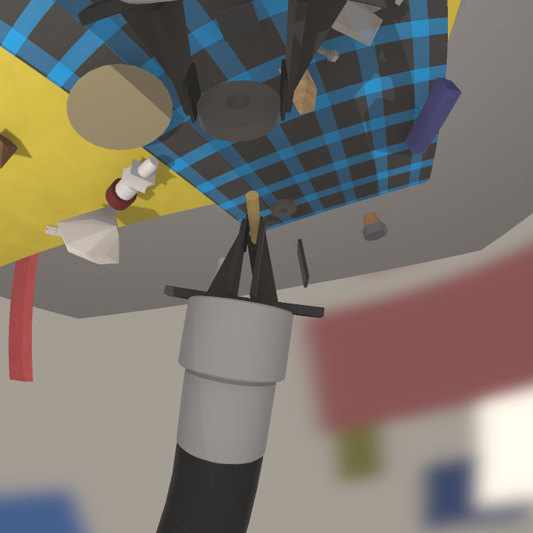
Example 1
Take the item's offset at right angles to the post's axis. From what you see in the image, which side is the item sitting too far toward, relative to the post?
The left

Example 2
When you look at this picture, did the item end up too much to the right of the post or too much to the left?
left

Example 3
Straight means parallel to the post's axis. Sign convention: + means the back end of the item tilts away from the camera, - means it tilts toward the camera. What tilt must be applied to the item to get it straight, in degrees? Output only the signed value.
+7.5

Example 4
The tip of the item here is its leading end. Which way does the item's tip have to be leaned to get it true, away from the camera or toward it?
Toward
